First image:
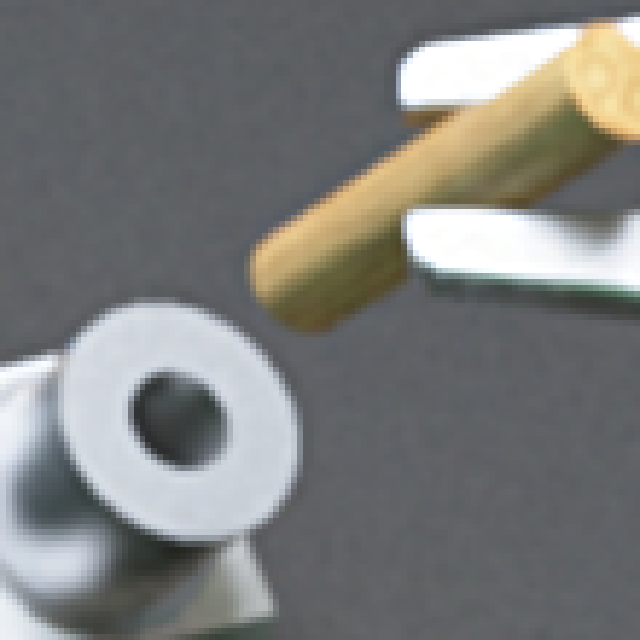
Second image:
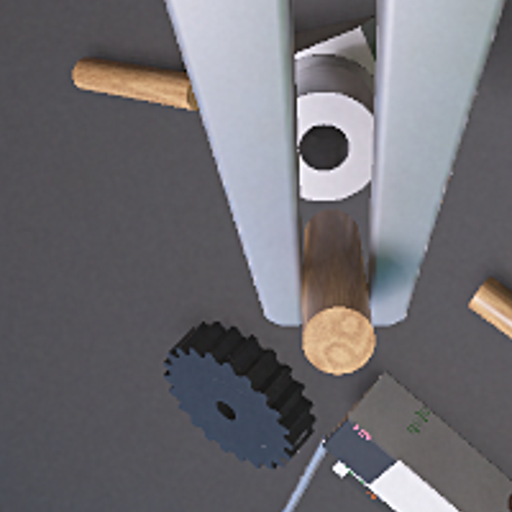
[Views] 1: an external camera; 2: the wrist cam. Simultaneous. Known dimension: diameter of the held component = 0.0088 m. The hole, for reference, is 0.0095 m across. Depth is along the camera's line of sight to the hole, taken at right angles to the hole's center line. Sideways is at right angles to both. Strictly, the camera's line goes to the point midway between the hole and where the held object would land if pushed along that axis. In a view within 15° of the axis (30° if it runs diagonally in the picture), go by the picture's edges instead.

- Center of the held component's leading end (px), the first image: x=300, y=284
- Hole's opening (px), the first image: x=179, y=420
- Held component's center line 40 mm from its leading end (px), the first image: x=605, y=89
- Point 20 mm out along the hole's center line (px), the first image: x=279, y=332
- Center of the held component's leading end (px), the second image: x=331, y=235
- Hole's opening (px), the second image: x=324, y=147
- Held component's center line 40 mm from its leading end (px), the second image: x=338, y=335
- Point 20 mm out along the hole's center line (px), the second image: x=324, y=188
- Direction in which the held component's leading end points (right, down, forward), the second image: [-0.02, -0.52, 0.86]
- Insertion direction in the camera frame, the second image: [-0.01, -0.62, 0.78]
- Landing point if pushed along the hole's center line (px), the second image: x=330, y=165
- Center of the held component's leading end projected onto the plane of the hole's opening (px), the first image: x=141, y=425
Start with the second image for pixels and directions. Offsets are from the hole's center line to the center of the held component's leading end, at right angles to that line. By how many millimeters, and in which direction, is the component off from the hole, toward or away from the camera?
3.5 mm away from the camera
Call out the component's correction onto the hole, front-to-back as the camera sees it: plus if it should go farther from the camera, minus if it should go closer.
-3.5 mm
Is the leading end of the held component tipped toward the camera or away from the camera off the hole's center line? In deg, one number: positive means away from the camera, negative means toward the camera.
7
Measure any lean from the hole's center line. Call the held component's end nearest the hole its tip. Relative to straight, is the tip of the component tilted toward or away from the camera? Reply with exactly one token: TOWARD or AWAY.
AWAY
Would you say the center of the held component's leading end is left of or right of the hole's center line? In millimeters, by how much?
Right, 1.1 mm
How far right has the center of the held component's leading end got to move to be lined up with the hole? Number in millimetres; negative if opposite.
-1.1
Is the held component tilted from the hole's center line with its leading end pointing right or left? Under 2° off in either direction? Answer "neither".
neither
